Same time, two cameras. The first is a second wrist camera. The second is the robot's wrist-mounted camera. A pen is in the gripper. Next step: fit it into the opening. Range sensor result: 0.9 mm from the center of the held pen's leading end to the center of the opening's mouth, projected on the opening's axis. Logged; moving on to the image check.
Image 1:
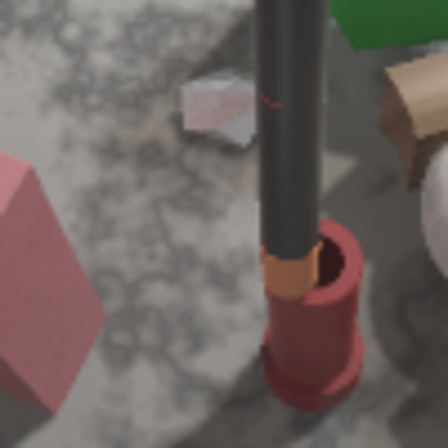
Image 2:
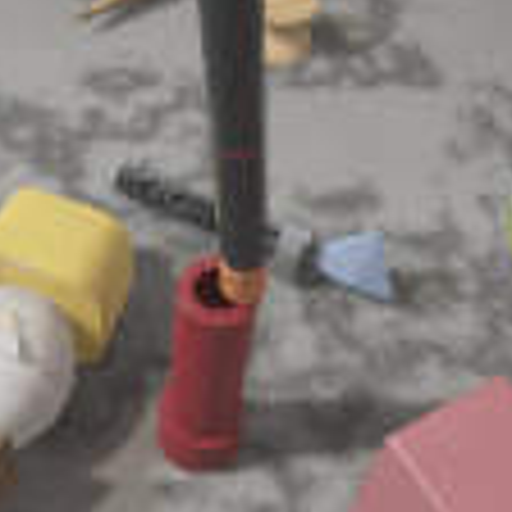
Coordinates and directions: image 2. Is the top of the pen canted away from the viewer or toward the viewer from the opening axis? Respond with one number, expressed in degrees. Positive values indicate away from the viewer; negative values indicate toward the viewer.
-7
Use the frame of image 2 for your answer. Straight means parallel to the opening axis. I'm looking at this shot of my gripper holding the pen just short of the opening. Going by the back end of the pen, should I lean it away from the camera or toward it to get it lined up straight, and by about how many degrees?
Away from the camera, 7°
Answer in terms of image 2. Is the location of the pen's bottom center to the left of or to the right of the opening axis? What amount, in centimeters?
0.4 cm right
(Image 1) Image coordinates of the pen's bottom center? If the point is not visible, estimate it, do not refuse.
(289, 277)
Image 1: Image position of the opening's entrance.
(312, 261)
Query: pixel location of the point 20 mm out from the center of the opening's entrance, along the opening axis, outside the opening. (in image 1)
(312, 204)
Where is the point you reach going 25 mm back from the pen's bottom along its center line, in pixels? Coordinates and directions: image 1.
(290, 179)
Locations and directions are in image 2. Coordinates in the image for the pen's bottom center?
(244, 286)
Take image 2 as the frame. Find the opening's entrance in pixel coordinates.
(218, 289)
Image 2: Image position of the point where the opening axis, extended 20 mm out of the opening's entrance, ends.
(228, 217)
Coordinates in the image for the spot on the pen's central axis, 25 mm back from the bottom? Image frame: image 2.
(241, 207)
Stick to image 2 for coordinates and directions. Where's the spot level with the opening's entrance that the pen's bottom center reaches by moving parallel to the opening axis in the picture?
(244, 288)
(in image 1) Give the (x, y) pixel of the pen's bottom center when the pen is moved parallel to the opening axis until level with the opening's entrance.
(289, 280)
